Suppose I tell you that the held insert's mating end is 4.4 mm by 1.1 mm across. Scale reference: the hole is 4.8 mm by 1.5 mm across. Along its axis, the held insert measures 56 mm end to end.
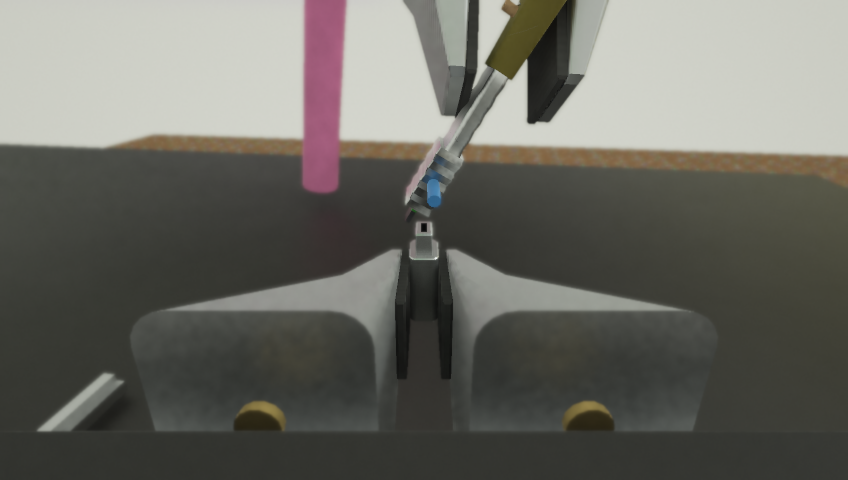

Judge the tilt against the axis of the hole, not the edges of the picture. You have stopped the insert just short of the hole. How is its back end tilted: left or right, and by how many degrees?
Right, 30°

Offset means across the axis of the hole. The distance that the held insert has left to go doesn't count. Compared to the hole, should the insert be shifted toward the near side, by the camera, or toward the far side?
Toward the far side, 1.5 mm.

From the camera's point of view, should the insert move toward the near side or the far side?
Toward the far side.

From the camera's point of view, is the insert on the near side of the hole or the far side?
The near side.

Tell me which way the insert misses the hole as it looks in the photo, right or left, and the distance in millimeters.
Left, 3.8 millimeters

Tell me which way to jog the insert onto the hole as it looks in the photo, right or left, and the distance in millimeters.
Right, 3.8 millimeters

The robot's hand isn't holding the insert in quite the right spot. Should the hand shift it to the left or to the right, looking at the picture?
It should shift it to the right.
